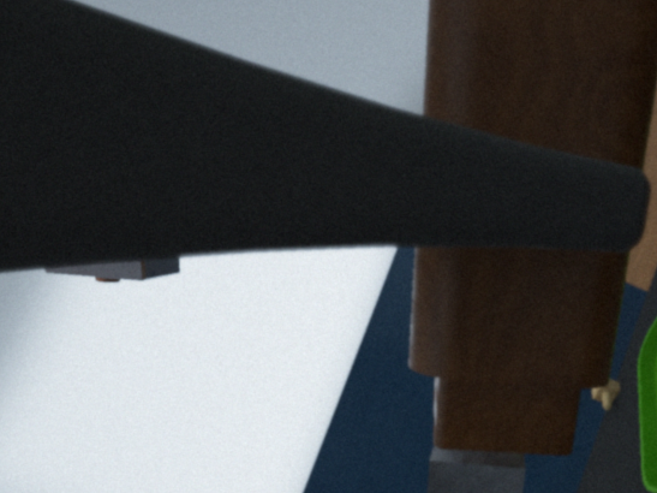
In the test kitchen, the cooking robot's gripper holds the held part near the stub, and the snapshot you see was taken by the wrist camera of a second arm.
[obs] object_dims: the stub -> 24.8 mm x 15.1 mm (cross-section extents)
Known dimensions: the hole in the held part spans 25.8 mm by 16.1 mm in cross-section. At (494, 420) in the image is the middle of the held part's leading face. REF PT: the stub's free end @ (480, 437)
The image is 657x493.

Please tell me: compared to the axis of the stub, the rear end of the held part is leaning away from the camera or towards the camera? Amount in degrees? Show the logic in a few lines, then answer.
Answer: If it were straight, the held part would be seen about 72° from end-on
It's seen about 72° from end-on
Its rear end leans 72 - 72 = 0°
Answer: 0°
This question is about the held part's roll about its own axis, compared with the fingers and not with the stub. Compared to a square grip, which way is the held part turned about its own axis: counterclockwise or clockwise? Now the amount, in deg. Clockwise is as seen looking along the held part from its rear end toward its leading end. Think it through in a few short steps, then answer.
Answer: Across its leading end, its midline runs from (433, 416) to (554, 423)
Square in the fingers, that would run from (433, 416) to (553, 423)
So it's rolled about 1° clockwise
Answer: 1° clockwise
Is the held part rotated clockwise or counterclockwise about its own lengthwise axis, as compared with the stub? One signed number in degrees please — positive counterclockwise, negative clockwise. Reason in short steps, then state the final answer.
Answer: Across its leading end, its midline runs from (433, 416) to (554, 423)
Matched to the stub, that would run from (434, 414) to (554, 425)
So it's rolled about 6° counterclockwise
Answer: 6
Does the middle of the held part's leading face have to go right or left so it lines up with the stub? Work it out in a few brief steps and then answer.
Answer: Leading end at (494, 420), stub at (480, 437)
Gap along the axis ≈ 3.5 mm
Pushed straight on, it lands at (493, 438)
Its miss has a component of 12.7 px right
Scale that way ≈ 5.63 px/mm
Offset = 12.7 / 5.63 = 2.3 mm
Answer: left
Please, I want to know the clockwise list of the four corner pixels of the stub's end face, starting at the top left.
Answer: (444, 412), (520, 419), (525, 468), (429, 460)
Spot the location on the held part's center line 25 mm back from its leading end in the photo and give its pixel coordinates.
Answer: (509, 275)
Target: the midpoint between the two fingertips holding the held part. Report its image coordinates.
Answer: (579, 216)
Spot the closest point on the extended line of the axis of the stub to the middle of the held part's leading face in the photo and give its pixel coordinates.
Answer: (482, 418)
